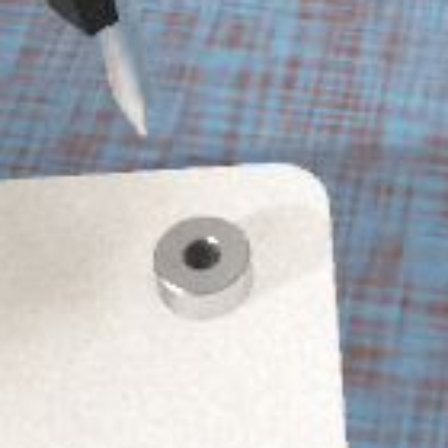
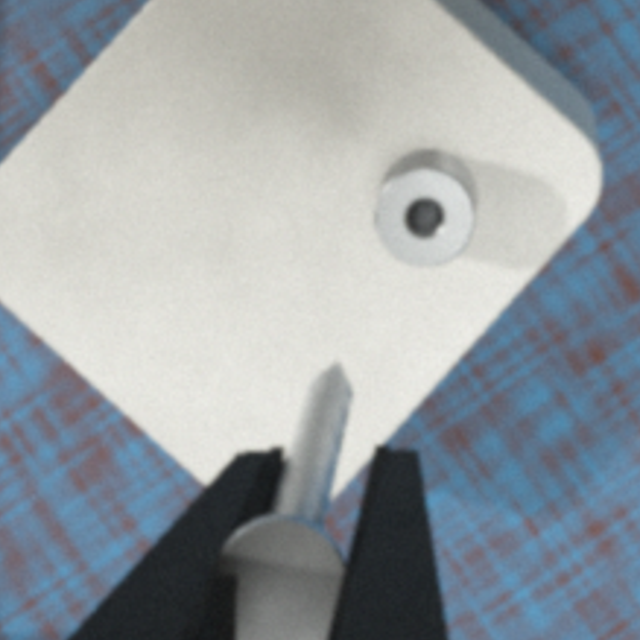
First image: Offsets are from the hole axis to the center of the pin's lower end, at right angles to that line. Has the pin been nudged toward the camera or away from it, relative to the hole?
Toward it

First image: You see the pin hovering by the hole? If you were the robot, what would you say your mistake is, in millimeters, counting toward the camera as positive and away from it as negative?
+6.2 mm

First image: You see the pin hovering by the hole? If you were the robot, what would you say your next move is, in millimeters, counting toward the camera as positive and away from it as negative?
-6.2 mm

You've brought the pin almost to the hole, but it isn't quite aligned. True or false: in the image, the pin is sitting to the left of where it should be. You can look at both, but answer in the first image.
True

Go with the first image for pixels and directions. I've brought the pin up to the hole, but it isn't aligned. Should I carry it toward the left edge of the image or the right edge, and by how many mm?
The right edge, 5.8 mm

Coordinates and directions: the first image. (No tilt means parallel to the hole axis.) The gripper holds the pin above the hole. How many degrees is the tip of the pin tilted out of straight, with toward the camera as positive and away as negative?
+5°

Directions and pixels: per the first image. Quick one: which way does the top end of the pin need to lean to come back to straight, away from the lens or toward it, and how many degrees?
Toward the lens, 5°
